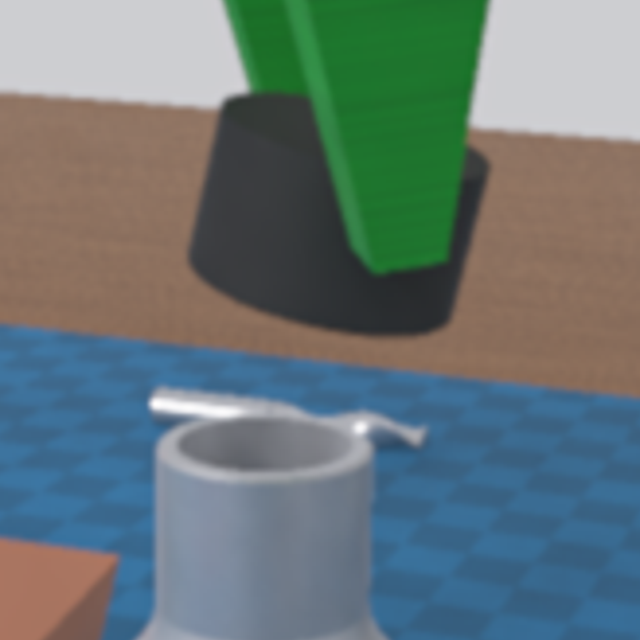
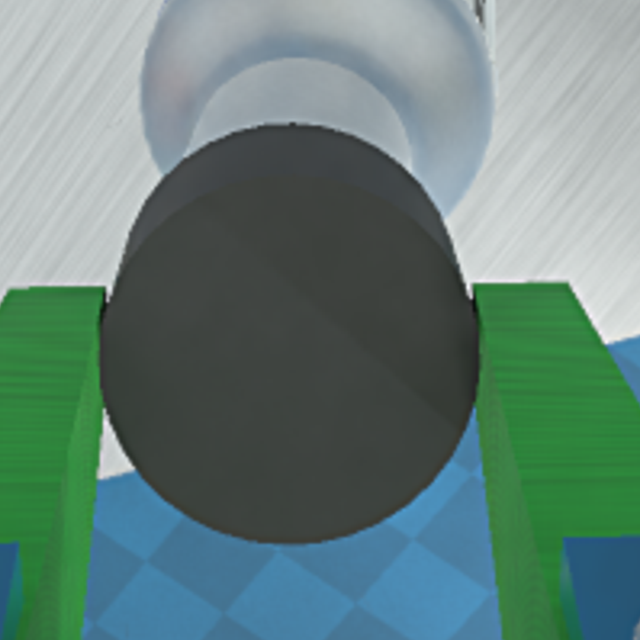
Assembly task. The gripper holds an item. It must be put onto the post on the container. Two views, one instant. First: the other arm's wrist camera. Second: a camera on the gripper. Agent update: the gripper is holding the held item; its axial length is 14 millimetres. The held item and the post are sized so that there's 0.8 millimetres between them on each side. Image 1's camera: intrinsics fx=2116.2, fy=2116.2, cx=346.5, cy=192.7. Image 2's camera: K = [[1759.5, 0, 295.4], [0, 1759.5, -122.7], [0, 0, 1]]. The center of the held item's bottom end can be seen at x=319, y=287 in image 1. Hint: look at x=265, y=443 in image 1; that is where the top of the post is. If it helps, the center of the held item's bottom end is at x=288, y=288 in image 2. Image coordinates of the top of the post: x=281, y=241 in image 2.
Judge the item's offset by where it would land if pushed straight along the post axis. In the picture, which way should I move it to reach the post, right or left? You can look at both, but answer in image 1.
left
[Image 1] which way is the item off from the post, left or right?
right
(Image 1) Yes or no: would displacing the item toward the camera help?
No
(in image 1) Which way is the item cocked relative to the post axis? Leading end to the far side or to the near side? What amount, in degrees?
3.6° to the far side
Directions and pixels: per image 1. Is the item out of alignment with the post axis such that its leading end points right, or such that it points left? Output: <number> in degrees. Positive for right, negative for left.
-11.9
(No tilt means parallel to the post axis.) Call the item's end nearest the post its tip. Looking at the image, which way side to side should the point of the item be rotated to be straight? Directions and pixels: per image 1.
Right
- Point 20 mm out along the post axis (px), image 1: x=267, y=230
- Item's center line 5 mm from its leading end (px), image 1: x=331, y=234
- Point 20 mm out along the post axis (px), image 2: x=249, y=375
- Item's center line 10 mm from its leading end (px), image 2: x=289, y=337
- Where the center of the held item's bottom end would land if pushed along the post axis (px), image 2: x=309, y=195
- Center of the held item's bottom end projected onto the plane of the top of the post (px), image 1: x=316, y=448
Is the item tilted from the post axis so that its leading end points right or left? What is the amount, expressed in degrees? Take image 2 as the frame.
4.0° left
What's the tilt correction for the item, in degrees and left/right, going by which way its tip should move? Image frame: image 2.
4.0° right
